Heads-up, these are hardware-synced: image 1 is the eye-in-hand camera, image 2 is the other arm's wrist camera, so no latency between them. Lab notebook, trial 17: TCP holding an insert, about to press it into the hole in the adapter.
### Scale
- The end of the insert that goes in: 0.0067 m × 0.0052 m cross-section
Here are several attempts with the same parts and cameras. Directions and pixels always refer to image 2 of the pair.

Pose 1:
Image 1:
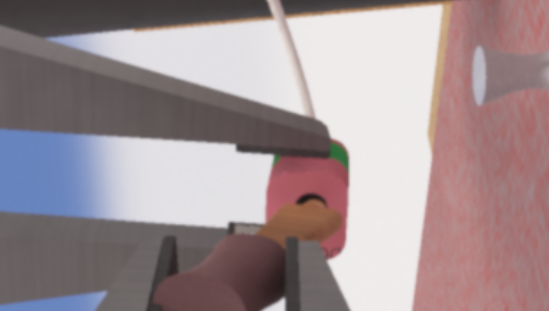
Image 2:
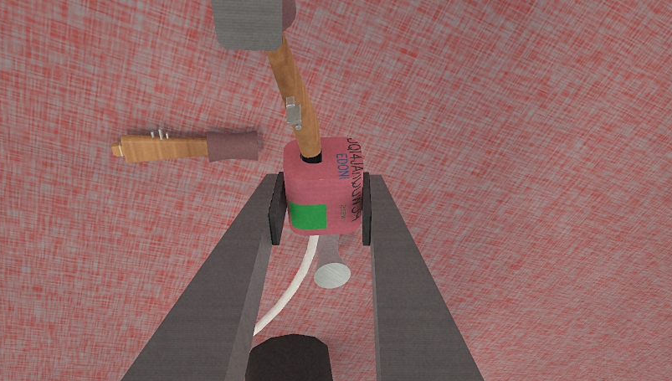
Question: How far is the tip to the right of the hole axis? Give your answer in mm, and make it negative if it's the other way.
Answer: 0
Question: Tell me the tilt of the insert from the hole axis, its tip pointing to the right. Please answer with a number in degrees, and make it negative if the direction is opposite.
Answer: +11.6
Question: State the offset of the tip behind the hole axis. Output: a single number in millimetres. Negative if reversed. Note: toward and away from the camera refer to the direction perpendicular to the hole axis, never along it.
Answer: +1
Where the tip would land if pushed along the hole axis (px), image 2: (314, 152)
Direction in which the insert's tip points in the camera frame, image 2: [0.17, 0.52, 0.84]

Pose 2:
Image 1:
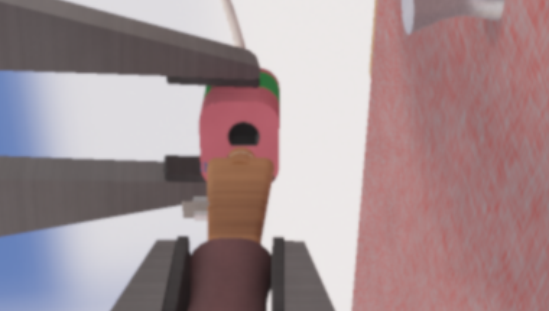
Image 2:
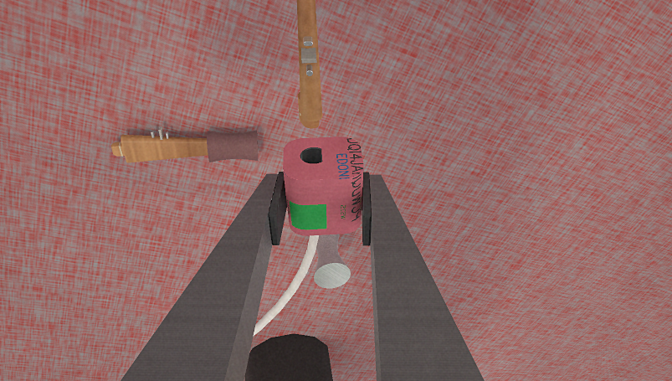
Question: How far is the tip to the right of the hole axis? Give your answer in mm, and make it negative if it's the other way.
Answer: 0
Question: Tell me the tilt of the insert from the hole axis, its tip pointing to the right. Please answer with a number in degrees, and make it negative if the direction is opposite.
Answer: 0.0
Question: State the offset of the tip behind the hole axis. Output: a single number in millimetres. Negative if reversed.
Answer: 0
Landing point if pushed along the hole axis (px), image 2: (313, 155)
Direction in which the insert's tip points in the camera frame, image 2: [-0.01, 0.72, 0.69]

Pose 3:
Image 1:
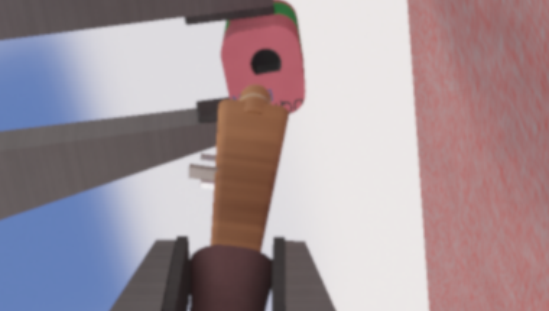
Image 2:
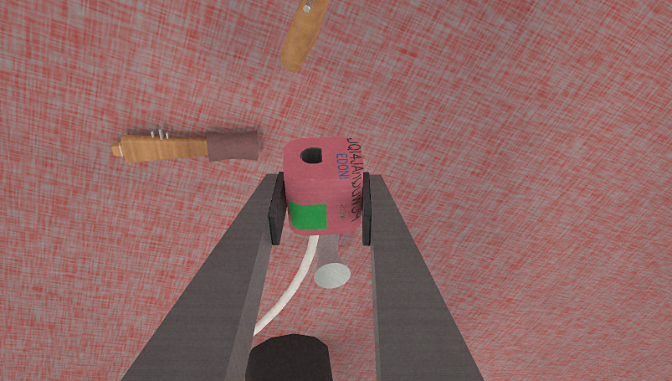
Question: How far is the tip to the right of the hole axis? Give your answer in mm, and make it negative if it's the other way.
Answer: -4
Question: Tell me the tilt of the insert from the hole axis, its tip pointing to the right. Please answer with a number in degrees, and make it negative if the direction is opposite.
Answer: -20.1
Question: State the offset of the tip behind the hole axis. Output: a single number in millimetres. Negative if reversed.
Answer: -1
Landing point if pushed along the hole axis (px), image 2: (299, 157)
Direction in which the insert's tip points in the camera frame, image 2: [-0.36, 0.60, 0.72]
